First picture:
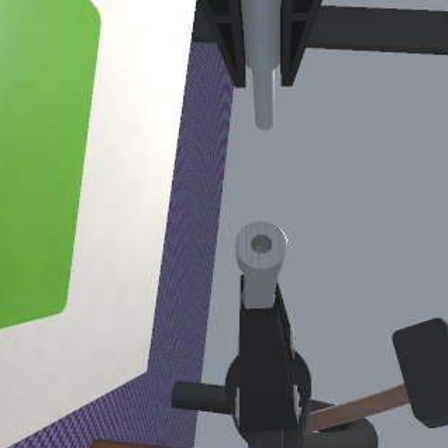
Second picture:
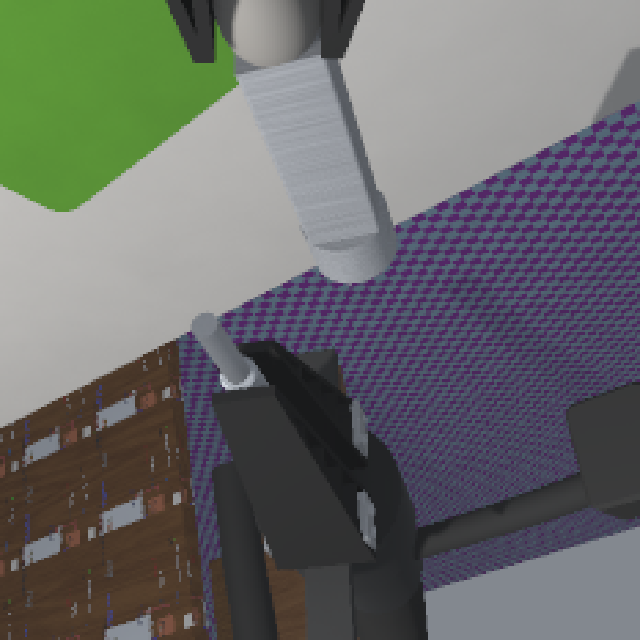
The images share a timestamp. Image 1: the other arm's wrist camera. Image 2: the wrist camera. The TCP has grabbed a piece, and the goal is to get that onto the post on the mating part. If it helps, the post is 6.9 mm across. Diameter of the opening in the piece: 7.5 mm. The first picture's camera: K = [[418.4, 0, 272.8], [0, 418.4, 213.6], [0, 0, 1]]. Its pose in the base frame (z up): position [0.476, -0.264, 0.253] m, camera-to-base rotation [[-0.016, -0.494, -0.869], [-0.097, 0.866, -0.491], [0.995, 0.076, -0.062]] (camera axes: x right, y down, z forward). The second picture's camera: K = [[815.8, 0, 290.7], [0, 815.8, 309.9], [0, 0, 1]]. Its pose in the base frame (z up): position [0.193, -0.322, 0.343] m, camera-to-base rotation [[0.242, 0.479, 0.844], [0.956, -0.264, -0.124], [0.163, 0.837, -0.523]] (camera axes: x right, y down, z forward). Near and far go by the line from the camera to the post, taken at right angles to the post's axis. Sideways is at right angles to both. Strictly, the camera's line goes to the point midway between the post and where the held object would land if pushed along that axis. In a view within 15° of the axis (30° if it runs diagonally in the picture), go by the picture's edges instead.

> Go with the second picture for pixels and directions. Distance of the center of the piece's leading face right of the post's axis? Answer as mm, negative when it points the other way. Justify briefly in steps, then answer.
Leading end at (355, 249), post at (204, 324)
Gap along the axis ≈ 17.3 mm
Pushed straight on, it lands at (368, 289)
Its miss has a component of 162.4 px right
Scale that way ≈ 4.14 px/mm
Offset = 162.4 / 4.14 = 39.2 mm
Final answer: +39.2

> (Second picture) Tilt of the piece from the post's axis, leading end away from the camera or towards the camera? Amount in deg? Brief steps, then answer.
Leading end at (355, 249)
50 mm back along its center line: (292, 76)
If it were straight, that would be at (302, 85)
The difference has a component of 12.8 px away from the camera
At about 4.17 px/mm, that's 12.8 / 4.17 = 3.1 mm
Its rear end leans asin(3.1 / 50) = 4° that way, so its leading end points towards the camera
Final answer: 4° towards
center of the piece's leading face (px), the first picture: (261, 244)
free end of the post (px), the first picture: (264, 122)
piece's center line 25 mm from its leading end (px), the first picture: (260, 268)
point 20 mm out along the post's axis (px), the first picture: (265, 156)
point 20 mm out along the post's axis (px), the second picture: (174, 282)
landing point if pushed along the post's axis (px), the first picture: (260, 220)

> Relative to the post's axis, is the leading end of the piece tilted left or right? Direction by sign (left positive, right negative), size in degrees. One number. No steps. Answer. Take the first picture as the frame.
-3

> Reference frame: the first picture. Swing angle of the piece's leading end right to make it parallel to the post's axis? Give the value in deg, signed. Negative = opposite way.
-3
